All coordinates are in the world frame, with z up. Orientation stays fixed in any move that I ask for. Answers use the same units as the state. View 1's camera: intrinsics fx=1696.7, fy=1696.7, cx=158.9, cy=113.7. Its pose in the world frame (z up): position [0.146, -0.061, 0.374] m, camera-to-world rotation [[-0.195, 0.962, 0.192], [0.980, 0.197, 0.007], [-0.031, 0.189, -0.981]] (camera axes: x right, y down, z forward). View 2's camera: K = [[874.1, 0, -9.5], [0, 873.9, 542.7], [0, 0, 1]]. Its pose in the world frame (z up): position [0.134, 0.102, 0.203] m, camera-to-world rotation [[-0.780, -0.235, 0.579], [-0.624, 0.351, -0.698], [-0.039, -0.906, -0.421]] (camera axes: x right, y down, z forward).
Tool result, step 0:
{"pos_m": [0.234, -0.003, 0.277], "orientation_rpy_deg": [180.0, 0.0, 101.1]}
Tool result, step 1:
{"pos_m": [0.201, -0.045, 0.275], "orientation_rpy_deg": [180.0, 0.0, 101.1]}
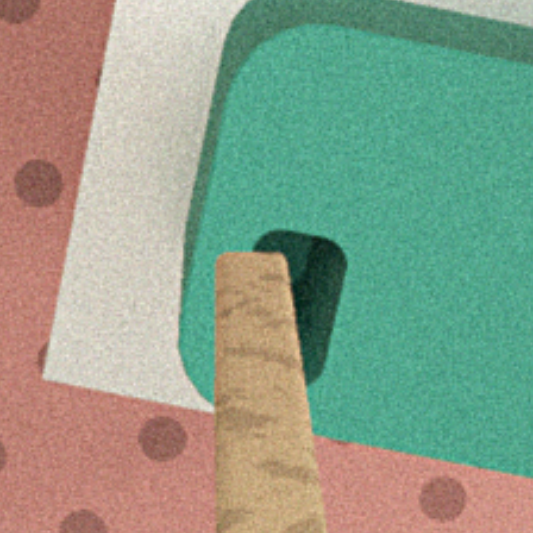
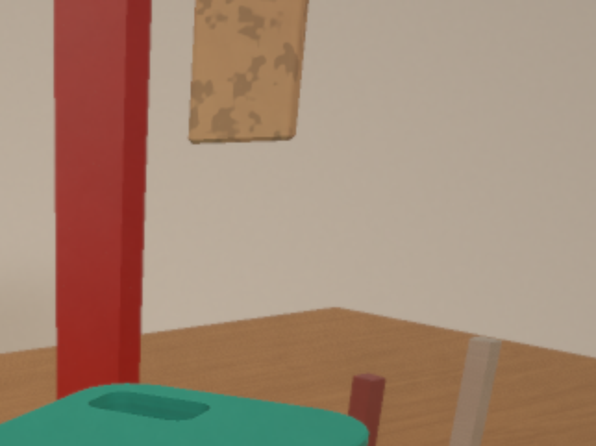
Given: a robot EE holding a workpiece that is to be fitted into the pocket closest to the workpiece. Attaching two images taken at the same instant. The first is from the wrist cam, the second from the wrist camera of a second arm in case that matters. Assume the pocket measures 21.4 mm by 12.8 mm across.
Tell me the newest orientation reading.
[180.0, 0.0, 101.1]
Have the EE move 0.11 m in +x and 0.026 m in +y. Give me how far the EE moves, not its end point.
[0.110, 0.026, 0.000]
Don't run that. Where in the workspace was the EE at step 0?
[0.234, -0.003, 0.277]
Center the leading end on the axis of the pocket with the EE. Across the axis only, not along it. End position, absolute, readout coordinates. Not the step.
[0.212, -0.037, 0.275]
